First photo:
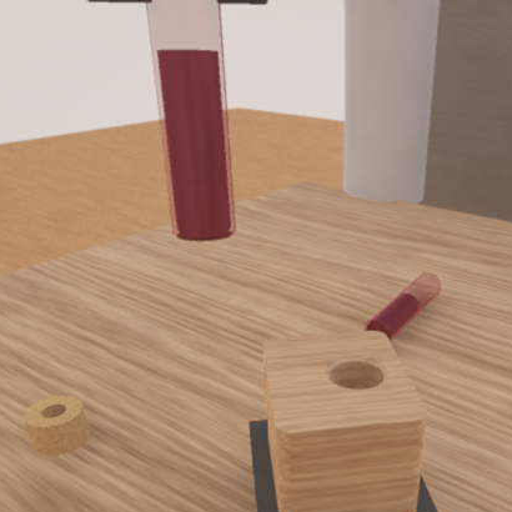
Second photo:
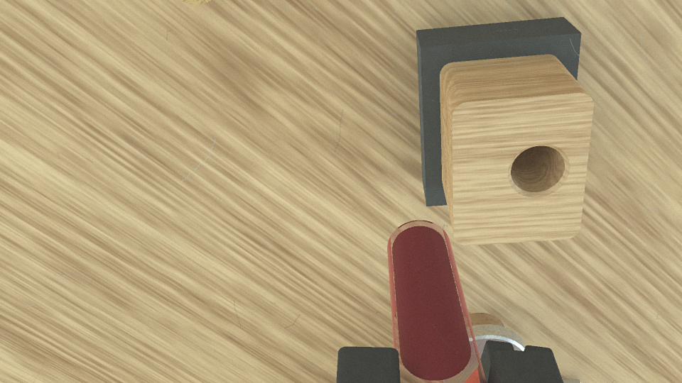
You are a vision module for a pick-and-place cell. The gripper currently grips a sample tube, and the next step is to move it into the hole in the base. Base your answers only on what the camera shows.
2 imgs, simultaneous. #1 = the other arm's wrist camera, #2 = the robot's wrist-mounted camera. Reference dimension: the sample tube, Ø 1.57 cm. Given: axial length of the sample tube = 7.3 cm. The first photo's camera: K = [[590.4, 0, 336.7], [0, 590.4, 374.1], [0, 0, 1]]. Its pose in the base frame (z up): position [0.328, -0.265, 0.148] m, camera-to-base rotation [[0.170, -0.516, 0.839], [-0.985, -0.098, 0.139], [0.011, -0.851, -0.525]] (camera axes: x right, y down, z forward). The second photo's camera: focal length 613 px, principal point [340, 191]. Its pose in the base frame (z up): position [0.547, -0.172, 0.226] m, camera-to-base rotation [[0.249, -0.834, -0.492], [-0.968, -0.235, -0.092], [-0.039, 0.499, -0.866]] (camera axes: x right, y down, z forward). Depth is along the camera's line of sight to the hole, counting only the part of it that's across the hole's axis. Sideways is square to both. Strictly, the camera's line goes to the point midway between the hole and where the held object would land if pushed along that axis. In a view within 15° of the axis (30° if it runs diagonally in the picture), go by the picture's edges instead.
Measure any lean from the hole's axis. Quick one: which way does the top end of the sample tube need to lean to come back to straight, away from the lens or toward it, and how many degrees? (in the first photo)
Toward the lens, 5°
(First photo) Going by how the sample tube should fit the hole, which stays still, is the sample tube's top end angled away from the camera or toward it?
The top end is angled 5 degrees away from the camera.
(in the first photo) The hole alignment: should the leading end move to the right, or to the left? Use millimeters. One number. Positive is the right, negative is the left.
40
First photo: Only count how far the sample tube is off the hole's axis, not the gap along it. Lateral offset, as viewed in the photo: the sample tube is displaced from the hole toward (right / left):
Left
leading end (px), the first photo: [204, 234]
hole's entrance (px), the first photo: [356, 371]
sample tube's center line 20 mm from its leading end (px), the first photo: [197, 150]
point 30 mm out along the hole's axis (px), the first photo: [359, 276]
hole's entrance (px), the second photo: [538, 171]
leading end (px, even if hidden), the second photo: [418, 246]
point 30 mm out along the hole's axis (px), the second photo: [565, 224]
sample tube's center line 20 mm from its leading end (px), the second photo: [425, 291]
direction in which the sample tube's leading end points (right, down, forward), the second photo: [0.04, -0.42, 0.91]
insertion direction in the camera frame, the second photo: [0.04, -0.50, 0.87]
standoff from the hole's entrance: 42 mm
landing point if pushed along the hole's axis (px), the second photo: [408, 167]
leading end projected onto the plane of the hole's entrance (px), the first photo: [220, 375]
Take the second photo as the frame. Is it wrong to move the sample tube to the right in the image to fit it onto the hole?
No
